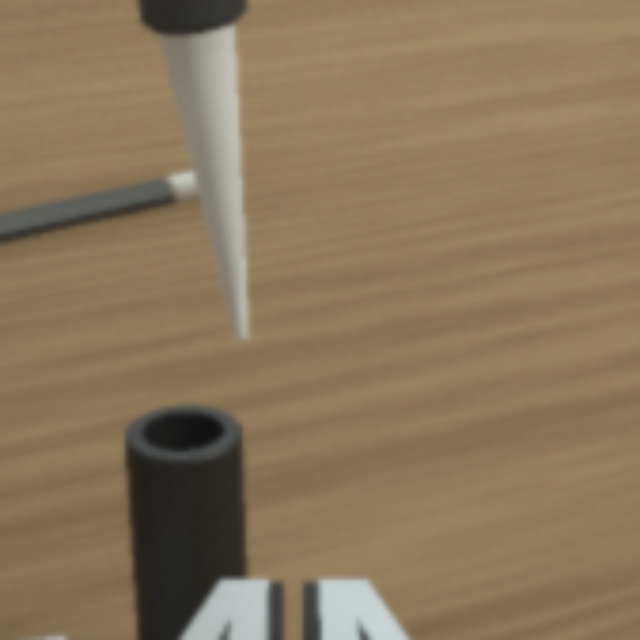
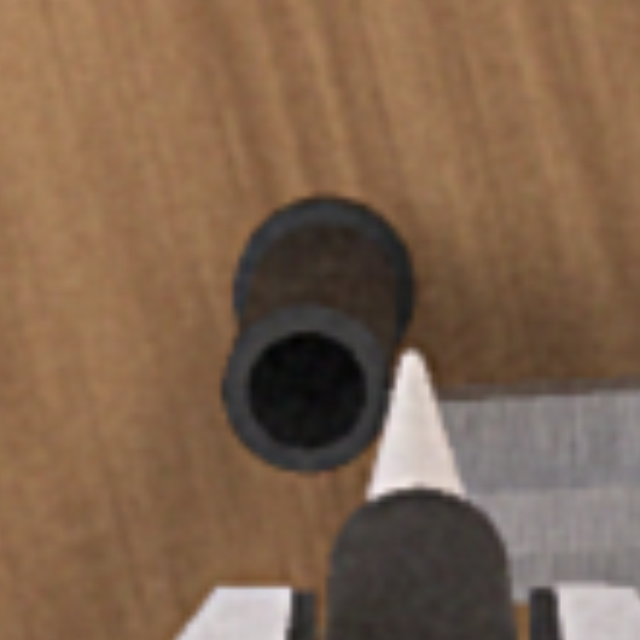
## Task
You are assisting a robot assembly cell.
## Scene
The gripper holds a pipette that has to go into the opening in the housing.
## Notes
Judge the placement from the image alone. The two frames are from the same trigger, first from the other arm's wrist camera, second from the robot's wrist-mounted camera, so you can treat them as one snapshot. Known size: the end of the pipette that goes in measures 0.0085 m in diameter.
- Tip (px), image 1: (241, 336)
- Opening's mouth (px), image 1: (183, 430)
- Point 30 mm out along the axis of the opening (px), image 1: (172, 211)
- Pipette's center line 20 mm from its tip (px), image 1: (218, 180)
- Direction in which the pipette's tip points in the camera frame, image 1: [0.13, 0.92, 0.37]
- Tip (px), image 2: (411, 362)
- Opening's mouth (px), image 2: (307, 391)
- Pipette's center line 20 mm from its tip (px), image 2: (414, 456)
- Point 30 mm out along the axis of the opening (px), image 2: (289, 492)
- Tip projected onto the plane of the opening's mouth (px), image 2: (412, 315)
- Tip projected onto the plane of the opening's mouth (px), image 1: (246, 461)
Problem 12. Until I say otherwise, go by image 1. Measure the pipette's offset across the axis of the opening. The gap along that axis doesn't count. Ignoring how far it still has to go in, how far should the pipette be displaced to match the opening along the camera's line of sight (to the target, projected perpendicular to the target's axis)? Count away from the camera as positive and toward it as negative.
+9 mm
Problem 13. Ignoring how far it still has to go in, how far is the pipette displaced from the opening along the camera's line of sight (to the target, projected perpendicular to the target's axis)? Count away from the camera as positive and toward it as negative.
-9 mm
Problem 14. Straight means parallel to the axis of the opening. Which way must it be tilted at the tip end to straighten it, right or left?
left
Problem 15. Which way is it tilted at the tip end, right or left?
right
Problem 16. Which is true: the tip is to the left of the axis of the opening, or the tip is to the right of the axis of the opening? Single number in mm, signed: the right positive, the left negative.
+8
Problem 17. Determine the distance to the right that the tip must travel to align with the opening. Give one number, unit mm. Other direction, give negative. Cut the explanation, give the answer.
-8
